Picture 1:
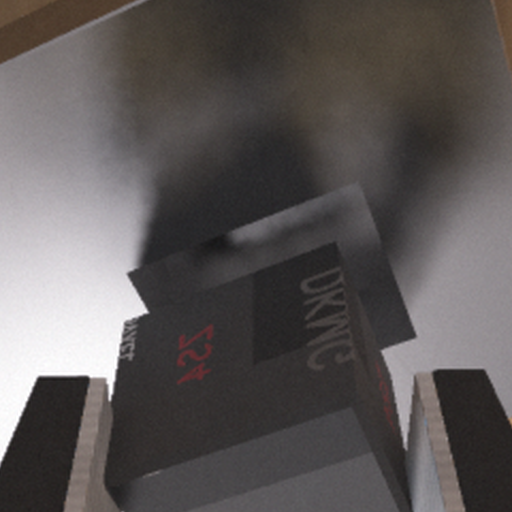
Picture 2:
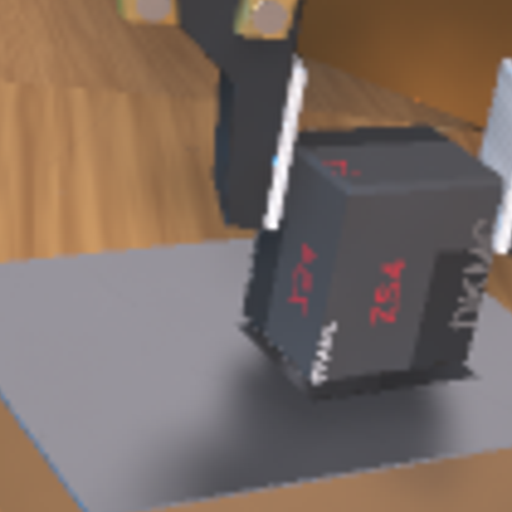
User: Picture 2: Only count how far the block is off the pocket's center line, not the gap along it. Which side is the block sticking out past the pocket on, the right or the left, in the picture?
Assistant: left

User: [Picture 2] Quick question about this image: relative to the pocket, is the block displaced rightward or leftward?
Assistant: It's displaced leftward.

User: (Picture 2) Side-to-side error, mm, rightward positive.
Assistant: -0.9 mm

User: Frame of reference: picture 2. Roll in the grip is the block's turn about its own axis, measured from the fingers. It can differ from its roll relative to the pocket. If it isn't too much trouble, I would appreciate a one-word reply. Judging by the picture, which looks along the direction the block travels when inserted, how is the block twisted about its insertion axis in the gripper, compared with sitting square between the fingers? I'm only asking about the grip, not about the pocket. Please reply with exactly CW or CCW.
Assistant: CCW

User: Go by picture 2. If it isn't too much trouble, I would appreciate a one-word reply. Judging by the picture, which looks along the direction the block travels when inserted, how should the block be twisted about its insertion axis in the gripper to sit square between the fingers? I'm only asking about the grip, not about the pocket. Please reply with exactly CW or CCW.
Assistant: CW

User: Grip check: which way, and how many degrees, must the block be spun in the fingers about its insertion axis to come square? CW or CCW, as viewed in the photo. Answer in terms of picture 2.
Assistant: CW 22°

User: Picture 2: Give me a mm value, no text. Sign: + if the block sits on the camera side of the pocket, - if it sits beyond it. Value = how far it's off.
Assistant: 3.9

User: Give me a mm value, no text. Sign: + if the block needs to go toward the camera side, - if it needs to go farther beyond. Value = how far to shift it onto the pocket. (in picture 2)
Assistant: -3.9

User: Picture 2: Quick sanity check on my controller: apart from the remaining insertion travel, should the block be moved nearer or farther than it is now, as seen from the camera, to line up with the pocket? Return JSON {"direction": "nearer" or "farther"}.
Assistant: {"direction": "farther"}
